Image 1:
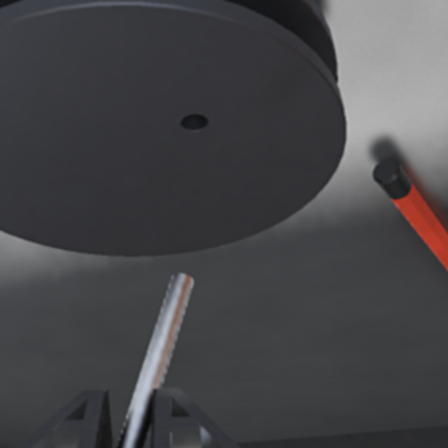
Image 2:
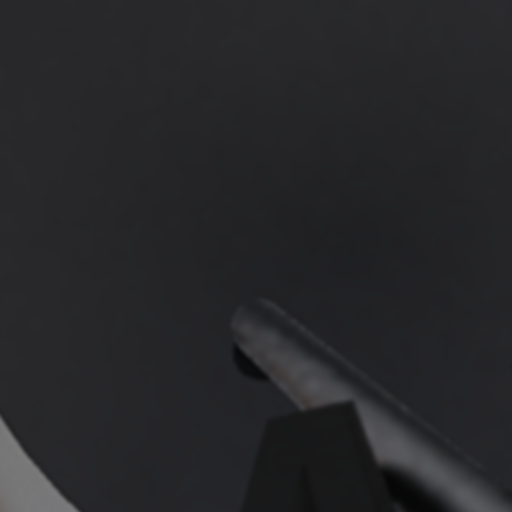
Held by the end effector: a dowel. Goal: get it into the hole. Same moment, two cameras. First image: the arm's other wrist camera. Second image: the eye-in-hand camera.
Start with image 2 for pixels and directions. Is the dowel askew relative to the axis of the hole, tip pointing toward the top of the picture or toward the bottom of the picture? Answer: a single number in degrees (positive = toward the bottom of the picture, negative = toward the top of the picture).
-1

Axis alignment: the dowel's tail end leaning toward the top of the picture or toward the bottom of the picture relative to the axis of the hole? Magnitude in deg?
Down, 1 degree

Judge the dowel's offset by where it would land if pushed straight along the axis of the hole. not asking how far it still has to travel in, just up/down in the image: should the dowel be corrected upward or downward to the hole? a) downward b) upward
a

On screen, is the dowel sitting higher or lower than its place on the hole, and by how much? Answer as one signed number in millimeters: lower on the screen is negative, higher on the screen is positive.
+11.5 mm

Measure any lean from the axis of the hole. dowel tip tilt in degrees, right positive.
-18

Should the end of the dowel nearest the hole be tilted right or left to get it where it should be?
right
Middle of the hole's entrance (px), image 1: (194, 123)
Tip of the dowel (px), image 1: (182, 279)
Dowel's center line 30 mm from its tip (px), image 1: (143, 405)
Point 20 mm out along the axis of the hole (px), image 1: (198, 200)
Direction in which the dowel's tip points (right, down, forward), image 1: [0.27, -0.84, 0.47]
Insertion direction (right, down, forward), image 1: [-0.02, -0.92, 0.39]
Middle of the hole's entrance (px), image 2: (258, 354)
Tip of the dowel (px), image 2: (258, 326)
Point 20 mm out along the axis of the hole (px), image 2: (259, 410)
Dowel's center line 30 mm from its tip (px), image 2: (416, 467)
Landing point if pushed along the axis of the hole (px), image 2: (258, 256)
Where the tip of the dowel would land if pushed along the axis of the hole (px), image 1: (178, 151)

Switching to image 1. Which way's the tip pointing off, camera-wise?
Away from the camera.

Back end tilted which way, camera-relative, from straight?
Toward the camera.
